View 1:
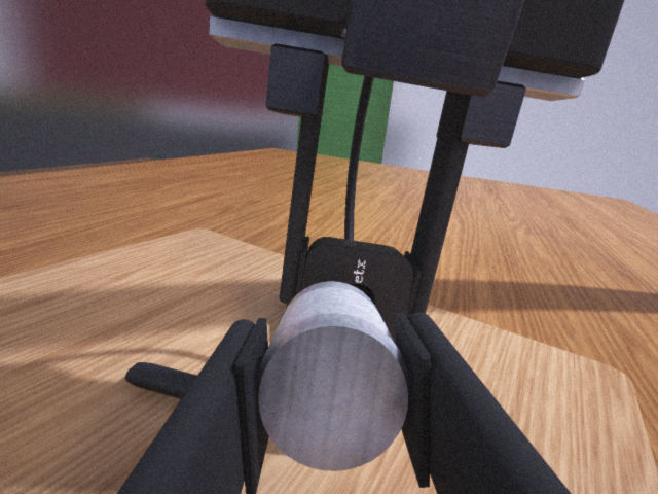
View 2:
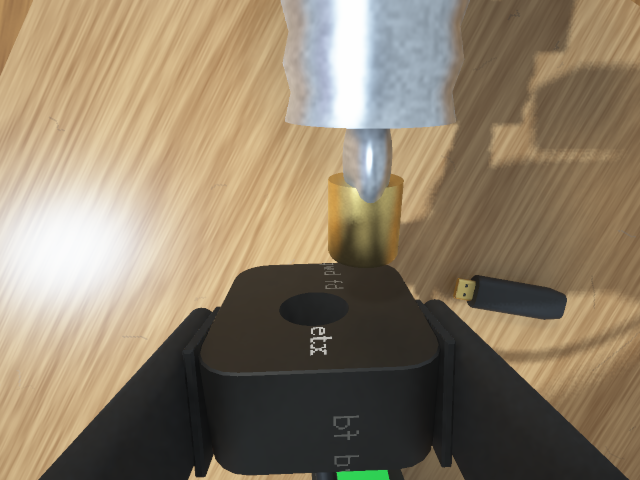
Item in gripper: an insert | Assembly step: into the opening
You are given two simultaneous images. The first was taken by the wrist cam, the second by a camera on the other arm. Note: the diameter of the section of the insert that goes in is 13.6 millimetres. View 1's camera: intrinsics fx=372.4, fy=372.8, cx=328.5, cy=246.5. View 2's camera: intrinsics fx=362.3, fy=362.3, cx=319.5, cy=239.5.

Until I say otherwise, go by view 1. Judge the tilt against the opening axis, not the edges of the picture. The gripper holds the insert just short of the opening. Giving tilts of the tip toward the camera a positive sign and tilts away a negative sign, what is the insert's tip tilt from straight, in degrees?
-6°

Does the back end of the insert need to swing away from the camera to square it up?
Yes

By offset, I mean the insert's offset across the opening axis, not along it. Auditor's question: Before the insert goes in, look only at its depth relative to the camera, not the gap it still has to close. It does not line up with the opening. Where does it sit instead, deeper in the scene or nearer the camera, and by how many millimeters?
Nearer the camera, 2.4 mm

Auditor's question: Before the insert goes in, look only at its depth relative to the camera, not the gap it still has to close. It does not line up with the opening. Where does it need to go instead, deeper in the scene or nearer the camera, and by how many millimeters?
Deeper in the scene, 2.4 mm

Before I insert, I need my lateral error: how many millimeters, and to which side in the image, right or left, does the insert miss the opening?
9.6 mm, left

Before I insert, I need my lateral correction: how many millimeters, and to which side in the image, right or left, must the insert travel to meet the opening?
9.6 mm, right

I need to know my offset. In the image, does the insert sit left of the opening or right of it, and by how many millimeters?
Left of it, 9.6 mm
